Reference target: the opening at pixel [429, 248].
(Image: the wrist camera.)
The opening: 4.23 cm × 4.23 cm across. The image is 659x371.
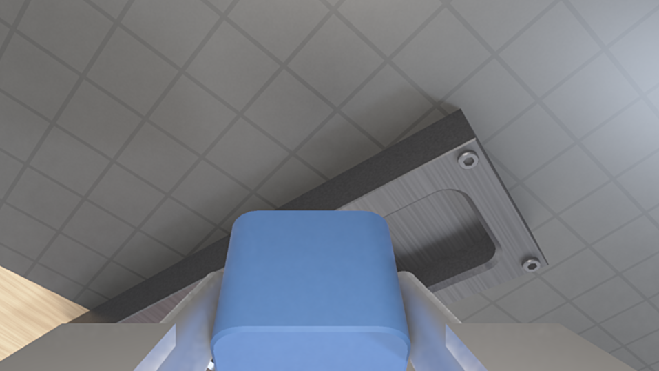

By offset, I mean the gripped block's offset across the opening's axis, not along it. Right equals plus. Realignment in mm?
38.6 mm
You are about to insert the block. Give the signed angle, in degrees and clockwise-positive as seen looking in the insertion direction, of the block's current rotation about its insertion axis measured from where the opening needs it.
+35°
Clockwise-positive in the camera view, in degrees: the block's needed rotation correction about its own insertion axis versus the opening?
-35°
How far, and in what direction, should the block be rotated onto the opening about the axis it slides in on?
35 degrees counterclockwise
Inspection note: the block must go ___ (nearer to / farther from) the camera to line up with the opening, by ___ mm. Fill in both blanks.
Farther from, 36.0 mm
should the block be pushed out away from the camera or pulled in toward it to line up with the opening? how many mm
pushed out away from the camera, 36.0 mm
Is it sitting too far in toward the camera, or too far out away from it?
Too far in toward the camera
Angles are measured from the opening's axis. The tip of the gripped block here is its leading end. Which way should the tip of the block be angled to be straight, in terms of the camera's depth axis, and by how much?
Away from the camera, 3°
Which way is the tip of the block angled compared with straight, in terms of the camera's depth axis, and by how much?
Toward the camera, 3°
